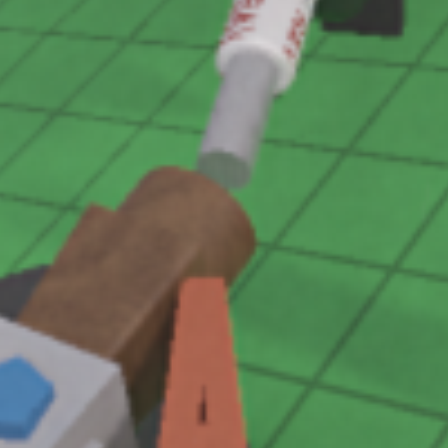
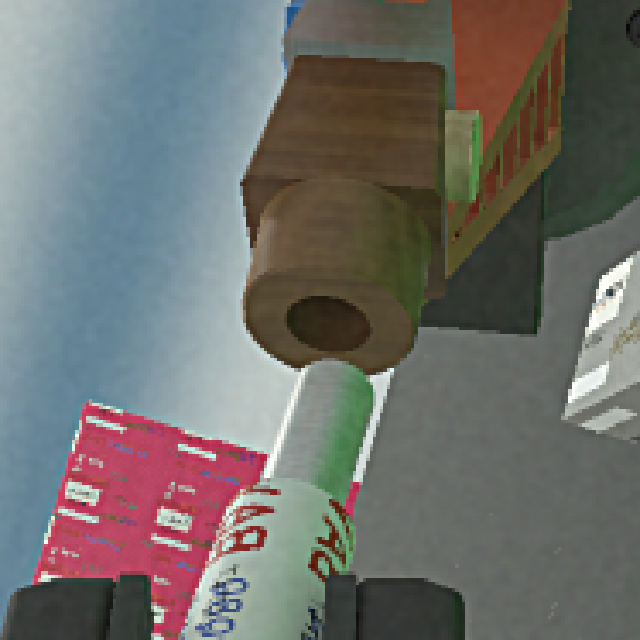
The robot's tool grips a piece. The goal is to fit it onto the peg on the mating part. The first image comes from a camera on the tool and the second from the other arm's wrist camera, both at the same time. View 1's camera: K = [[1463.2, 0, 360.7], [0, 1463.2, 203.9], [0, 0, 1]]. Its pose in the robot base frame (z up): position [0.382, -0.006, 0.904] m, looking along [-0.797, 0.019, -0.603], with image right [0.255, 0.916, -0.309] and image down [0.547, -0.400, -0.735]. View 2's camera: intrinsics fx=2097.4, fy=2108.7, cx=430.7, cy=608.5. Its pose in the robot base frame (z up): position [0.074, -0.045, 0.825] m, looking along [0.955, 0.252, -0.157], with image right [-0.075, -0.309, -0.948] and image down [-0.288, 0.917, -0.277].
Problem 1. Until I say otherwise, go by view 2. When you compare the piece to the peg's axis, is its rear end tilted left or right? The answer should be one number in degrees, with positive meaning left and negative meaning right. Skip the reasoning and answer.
+6
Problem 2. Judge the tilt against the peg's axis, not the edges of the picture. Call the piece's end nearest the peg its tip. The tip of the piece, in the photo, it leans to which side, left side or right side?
right
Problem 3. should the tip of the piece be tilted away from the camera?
no
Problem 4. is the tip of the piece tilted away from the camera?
yes
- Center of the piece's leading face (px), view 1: (198, 216)
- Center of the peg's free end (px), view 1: (223, 171)
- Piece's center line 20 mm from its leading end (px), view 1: (99, 346)
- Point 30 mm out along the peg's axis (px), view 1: (159, 381)
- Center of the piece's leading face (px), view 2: (328, 324)
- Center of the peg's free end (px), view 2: (334, 394)
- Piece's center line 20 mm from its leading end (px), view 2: (363, 151)
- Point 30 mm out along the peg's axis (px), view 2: (395, 208)
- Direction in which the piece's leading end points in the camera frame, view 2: [-0.13, 0.84, -0.53]
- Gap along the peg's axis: 9.3 mm
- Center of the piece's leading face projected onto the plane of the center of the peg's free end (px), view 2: (306, 386)
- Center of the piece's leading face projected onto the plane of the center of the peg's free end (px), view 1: (217, 156)
